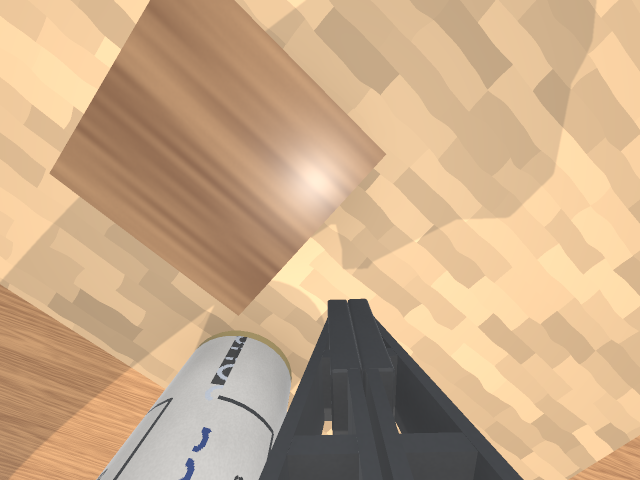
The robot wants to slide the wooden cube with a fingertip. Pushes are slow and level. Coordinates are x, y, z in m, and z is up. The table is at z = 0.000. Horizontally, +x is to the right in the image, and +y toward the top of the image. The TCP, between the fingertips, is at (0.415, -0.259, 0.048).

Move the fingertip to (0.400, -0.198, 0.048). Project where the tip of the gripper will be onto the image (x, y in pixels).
(301, 146)

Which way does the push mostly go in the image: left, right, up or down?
up

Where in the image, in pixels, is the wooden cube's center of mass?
(251, 171)

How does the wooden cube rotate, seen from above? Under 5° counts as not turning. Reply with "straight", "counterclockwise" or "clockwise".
counterclockwise
